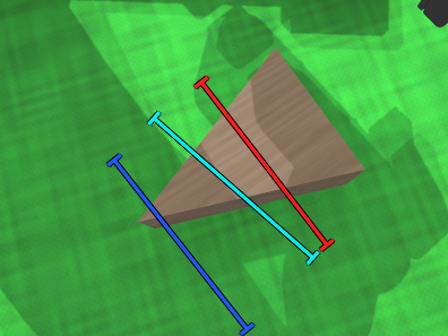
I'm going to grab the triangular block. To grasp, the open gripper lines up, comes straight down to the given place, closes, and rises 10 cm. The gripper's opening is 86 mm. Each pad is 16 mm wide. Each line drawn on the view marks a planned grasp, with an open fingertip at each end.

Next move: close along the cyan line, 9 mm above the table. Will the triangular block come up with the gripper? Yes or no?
Yes
